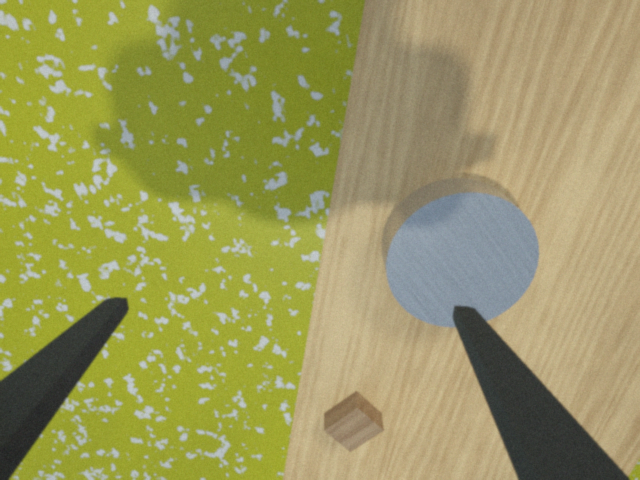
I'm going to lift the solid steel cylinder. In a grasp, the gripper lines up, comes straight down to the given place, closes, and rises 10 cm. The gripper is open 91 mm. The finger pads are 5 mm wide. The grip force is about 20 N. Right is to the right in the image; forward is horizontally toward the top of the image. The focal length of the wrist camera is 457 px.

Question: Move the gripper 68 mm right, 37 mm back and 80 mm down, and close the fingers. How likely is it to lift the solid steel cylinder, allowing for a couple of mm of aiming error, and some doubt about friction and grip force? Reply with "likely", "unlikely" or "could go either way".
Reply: could go either way
